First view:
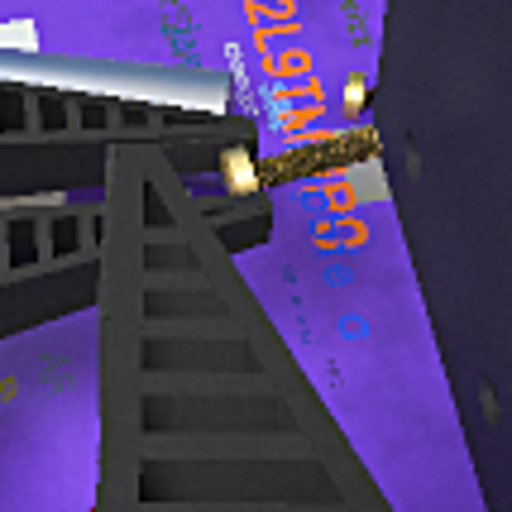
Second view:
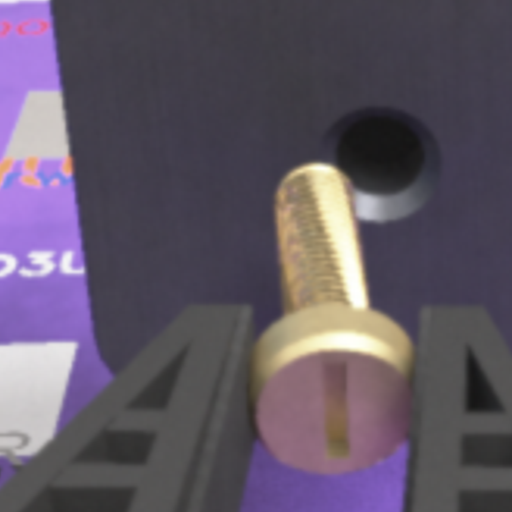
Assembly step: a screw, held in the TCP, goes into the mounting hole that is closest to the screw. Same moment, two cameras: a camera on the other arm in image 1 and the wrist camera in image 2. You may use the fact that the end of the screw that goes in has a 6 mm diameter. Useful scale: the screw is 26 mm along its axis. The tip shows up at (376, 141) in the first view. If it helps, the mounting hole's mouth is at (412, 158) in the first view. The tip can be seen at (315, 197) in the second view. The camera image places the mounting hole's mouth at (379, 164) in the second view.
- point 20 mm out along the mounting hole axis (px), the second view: (371, 289)
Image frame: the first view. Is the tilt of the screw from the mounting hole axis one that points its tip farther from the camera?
no
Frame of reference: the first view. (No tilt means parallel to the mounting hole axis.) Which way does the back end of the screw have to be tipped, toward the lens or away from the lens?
Toward the lens
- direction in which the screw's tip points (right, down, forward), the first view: [0.96, -0.28, 0.04]
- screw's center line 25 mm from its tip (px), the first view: (234, 182)
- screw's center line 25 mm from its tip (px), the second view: (335, 402)
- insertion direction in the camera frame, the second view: [-0.02, -0.48, 0.88]
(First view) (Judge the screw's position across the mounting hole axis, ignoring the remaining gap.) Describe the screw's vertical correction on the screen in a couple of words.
Move it down
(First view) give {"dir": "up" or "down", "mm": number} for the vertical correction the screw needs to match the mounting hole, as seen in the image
{"dir": "down", "mm": 3.7}
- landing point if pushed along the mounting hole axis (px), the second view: (318, 168)
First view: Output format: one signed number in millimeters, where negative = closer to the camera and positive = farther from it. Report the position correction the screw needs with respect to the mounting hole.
-2.9
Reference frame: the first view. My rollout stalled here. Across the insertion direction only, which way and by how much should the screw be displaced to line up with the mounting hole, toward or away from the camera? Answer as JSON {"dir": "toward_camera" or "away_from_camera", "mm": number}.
{"dir": "toward_camera", "mm": 2.9}
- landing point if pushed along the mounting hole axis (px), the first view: (405, 137)
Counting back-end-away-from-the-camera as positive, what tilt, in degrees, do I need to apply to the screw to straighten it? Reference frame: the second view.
-5 degrees
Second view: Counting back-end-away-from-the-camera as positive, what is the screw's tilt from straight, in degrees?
5 degrees
